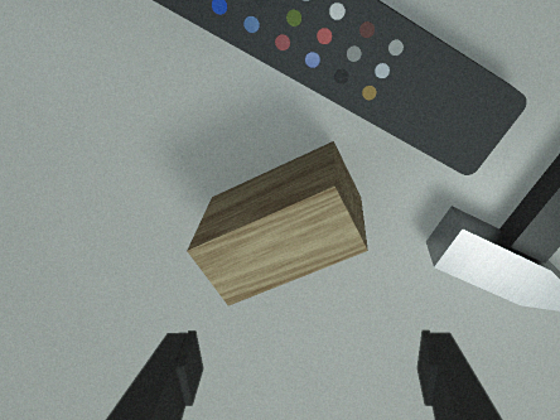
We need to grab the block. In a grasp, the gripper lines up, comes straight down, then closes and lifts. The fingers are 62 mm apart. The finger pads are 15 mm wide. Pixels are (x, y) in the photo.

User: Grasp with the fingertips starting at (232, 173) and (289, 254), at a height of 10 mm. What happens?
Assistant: It's held firmly, and lifts cleanly.
